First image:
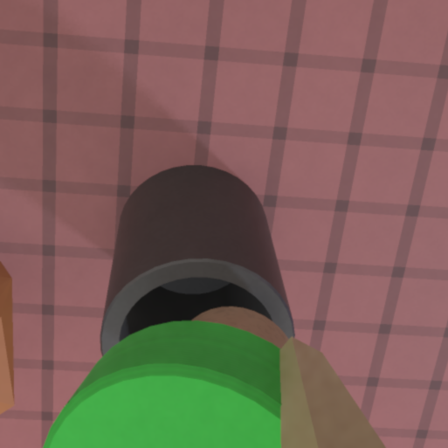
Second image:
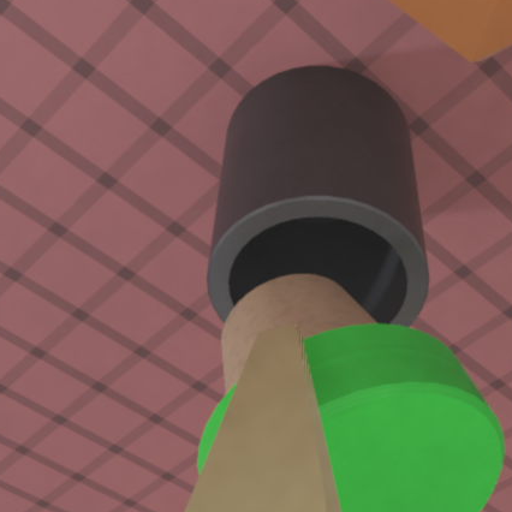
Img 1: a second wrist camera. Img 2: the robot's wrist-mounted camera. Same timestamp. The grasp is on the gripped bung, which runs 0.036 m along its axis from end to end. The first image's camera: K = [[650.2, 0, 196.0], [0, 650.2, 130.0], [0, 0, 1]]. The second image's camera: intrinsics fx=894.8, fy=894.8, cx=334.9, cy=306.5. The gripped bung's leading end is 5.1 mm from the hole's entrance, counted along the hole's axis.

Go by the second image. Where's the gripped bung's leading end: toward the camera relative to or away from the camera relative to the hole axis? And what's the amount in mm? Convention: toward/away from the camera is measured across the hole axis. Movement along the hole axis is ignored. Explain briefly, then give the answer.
The second image: leading end at (289, 330), hole at (318, 287)
The first image: leading end at (235, 365), hole at (197, 343)
Let g be the gap along the axis, d the offset away from the second image's camera, and s the offset to the right in the second image
s ≈ -4.5 mm
In the second image it looks 6.8 mm out along the axis: 0.67 g + 0.74 d + 0.02 s = 6.8
In the first image it looks 3.9 mm out along the axis: 0.63 g - 0.45 d - 0.63 s = 3.9
Solving: g = 5.1 mm, d = 4.7 mm
Answer: 4.7 mm away
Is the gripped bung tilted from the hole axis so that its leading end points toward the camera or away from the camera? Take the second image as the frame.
Away
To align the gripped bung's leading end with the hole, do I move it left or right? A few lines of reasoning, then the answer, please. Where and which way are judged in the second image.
Leading end at (289, 330), hole at (318, 287)
Gap along the axis ≈ 5.1 mm
Pushed straight in, it lands at (289, 308)
Its miss has a component of 27.9 px left
Scale that way ≈ 6.19 px/mm
Offset = 27.9 / 6.19 = 4.5 mm
Answer: Right
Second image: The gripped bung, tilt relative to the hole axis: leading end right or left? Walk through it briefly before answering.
Leading end at (289, 330)
30 mm back along its center line: (352, 467)
If it were straight, that would be at (283, 487)
The difference has a component of 68.6 px right
At about 7.43 px/mm, that's 68.6 / 7.43 = 9.2 mm
Its tail end leans asin(9.2 / 30) = 18° that way, so its leading end points left
Answer: Left
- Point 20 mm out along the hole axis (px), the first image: (201, 430)
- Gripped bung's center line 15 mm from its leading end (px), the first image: (218, 416)
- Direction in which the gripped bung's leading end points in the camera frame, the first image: [0.23, -0.17, 0.96]
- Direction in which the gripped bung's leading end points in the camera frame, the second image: [-0.32, -0.59, 0.74]
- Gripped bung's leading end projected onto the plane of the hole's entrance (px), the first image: (233, 346)
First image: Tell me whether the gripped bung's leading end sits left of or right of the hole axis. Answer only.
Right
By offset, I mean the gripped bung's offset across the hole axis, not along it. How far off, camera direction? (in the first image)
1.2 mm too far from the camera.
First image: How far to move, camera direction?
1.2 mm toward the camera.
